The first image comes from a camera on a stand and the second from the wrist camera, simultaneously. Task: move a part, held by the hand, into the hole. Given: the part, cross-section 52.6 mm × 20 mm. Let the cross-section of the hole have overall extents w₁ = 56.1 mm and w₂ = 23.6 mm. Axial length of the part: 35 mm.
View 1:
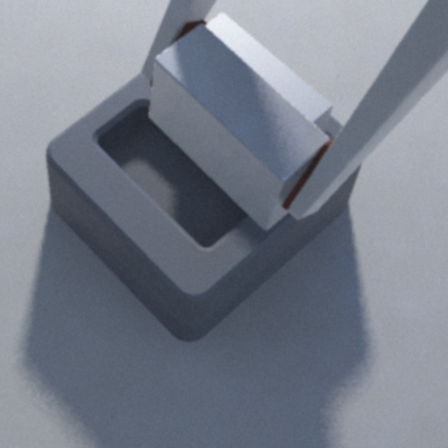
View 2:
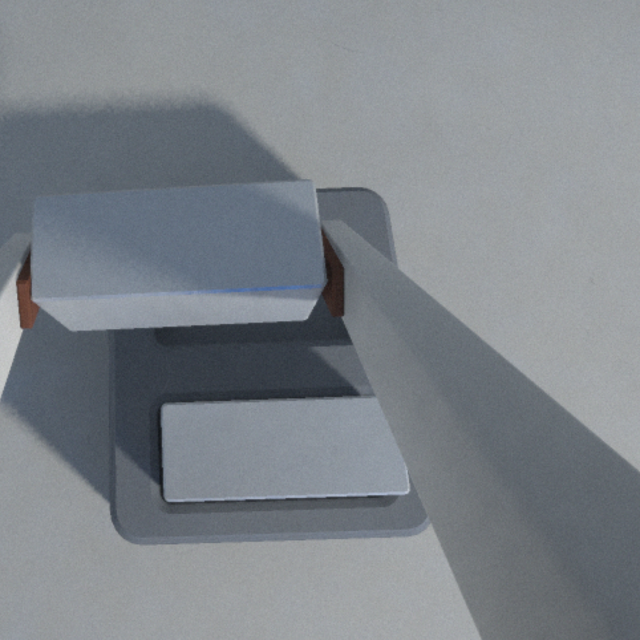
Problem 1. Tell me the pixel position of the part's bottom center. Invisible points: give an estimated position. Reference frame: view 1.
[227, 153]
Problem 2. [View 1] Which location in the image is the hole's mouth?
[173, 171]
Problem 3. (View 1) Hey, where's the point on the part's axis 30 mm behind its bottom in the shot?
[238, 106]
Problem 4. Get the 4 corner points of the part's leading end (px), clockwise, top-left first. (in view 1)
[149, 116], [192, 82], [308, 192], [265, 230]
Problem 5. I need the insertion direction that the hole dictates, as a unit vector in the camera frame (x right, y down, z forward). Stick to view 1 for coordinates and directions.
[0.03, 0.58, 0.82]
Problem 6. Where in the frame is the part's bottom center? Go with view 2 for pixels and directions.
[184, 280]
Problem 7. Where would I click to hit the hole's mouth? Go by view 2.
[258, 295]
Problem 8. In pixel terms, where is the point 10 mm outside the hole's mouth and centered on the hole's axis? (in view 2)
[262, 287]
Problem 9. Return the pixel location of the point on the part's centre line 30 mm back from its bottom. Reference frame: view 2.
[175, 246]
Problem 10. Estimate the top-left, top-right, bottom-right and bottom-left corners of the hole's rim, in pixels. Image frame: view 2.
[152, 255], [358, 247], [371, 336], [154, 344]
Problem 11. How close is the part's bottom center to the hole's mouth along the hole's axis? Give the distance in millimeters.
35.4 mm
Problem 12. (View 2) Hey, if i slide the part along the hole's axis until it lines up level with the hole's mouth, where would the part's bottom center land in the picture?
[185, 308]
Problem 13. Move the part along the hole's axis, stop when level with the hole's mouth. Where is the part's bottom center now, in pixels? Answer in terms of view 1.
[219, 205]
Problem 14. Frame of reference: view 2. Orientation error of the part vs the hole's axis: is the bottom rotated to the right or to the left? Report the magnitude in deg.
right, 3 deg
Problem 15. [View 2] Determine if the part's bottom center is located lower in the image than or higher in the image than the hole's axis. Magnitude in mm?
lower, 3.3 mm
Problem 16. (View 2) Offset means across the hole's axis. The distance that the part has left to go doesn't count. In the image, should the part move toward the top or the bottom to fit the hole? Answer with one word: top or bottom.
top
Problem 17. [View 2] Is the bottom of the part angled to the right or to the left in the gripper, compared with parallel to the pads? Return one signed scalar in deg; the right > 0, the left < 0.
3
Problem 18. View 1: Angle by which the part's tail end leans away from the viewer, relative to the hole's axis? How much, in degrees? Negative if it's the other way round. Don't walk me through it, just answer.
-2
